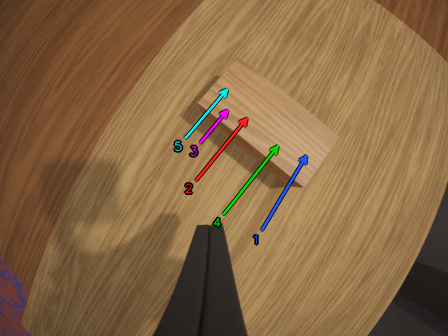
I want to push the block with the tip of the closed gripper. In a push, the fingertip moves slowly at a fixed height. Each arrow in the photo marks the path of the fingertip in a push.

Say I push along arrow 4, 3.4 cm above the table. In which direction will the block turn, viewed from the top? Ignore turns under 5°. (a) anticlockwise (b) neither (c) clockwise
a
